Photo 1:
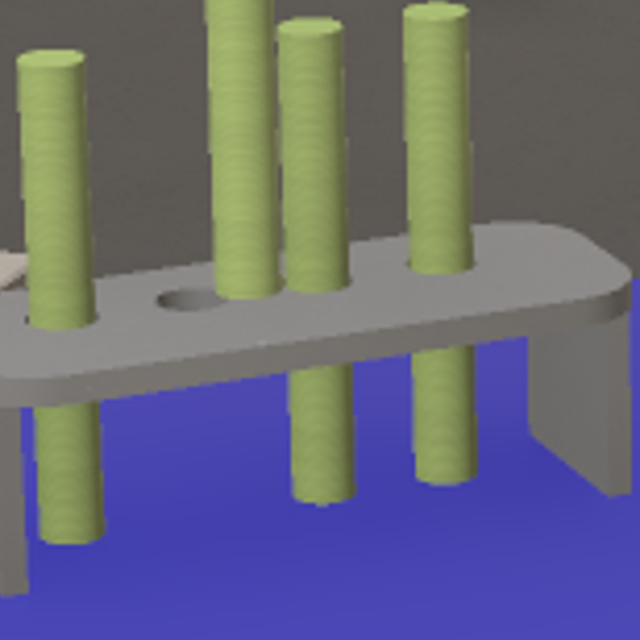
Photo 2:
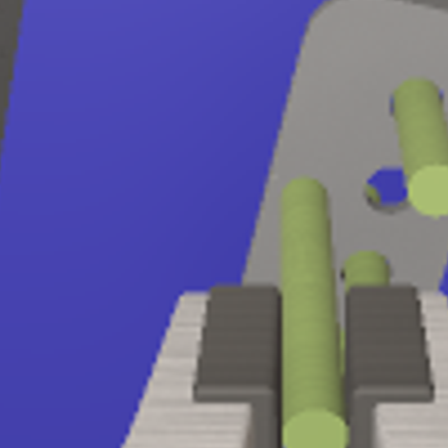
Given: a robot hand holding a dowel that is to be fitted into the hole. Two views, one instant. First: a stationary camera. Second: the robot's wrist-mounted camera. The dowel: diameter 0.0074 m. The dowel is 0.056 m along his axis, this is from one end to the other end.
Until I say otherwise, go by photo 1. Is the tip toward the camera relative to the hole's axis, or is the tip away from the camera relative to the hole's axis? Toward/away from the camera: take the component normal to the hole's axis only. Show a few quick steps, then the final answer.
Photo 1: tip at (248, 290), hole at (191, 299)
Photo 2: tip at (304, 198), hole at (391, 190)
Let g be the gap along the axis, d the offset away from photo 1's camera, and s the offset to the right in photo 1
s ≈ 6.4 mm
In photo 1 it looks 0.8 mm out along the axis: 0.95 g + 0.31 d = 0.8
In photo 2 it looks -13.2 mm across the axis (right is positive): 0.76 d - 0.65 s = -13.2
Solving: g = 4.7 mm, d = -11.9 mm
Final answer: Toward
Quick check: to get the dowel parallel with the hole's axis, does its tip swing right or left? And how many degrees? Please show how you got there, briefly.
Tip at (248, 290)
30 mm back along its center line: (240, 27)
If it were straight, that would be at (239, 30)
The difference has a component of 1.4 px right
At about 9.2 px/mm, that's 1.4 / 9.2 = 0.2 mm
Its tail end leans asin(0.2 / 30) = 0° that way
Final answer: 0 degrees
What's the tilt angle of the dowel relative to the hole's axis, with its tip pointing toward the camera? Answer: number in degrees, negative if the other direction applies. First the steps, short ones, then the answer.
Tip at (248, 290)
30 mm back along its center line: (240, 27)
If it were straight, that would be at (239, 30)
The difference has a component of 2.6 px away from the camera
At about 2.44 px/mm, that's 2.6 / 2.44 = 1.1 mm
Its tail end leans asin(1.1 / 30) = 2° that way, so its tip points toward the camera
Final answer: 2
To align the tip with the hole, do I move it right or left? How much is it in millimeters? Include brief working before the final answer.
Tip at (248, 290), hole at (191, 299)
Gap along the axis ≈ 4.8 mm
Pushed straight in, it lands at (250, 330)
Its miss has a component of 57.2 px right
Scale that way ≈ 8.99 px/mm
Offset = 57.2 / 8.99 = 6.4 mm
Final answer: 6.4 mm left
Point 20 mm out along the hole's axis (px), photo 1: (185, 130)
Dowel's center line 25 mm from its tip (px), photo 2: (308, 285)
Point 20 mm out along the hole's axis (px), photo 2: (399, 252)
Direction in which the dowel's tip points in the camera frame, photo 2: [-0.03, -0.41, 0.91]
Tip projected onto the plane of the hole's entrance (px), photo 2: (304, 185)
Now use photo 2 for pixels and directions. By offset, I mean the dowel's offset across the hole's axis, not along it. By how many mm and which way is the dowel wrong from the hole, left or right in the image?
13.4 mm left
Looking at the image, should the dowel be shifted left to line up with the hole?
No
